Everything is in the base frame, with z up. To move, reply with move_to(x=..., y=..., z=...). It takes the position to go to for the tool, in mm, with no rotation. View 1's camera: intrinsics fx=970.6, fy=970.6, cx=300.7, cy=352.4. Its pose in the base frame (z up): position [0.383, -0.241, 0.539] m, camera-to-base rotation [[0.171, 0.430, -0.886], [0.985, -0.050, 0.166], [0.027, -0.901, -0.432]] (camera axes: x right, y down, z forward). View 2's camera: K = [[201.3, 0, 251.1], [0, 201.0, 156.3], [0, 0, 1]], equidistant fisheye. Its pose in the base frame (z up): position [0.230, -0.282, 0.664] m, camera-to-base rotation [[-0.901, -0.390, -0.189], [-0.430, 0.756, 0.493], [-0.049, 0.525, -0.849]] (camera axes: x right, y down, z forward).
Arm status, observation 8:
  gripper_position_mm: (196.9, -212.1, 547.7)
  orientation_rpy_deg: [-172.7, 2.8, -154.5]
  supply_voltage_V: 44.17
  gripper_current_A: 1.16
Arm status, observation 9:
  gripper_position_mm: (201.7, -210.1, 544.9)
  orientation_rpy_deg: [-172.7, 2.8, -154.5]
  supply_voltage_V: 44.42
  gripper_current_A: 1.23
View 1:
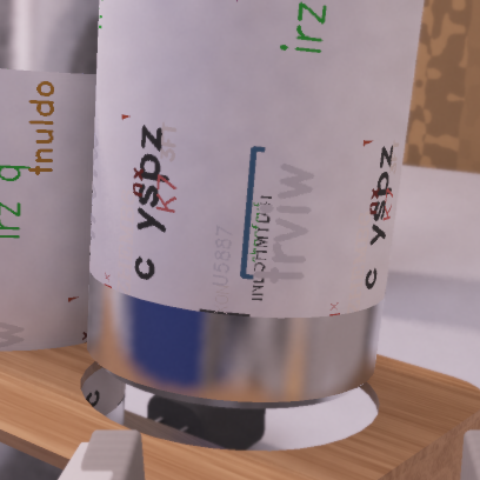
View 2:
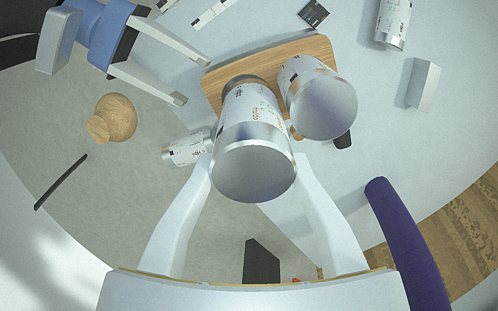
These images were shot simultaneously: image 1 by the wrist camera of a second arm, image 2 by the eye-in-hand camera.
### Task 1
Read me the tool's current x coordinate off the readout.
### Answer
201.7 mm
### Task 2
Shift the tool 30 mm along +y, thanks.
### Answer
move_to(x=201.7, y=-180.1, z=544.9)
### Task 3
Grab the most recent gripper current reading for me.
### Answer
1.23 A
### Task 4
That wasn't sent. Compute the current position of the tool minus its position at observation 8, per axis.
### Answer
(4.8, 2.0, -2.8)
